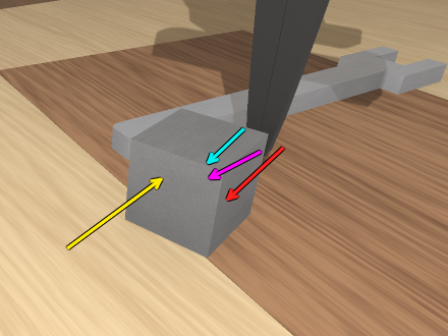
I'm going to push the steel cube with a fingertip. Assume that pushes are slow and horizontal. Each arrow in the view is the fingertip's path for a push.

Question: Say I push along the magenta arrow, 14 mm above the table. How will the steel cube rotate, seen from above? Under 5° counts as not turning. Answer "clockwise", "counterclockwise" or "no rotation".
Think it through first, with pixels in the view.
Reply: The push goes from [259, 152] to [210, 177].
In the view, it goes mostly left.
The center of mass is at [193, 178]. Projected to the push's height, it's at [192, 187].
The push's line passes through the center of mass.
Pushing left, through the center of mass, slides it with almost no turn.
Answer: no rotation
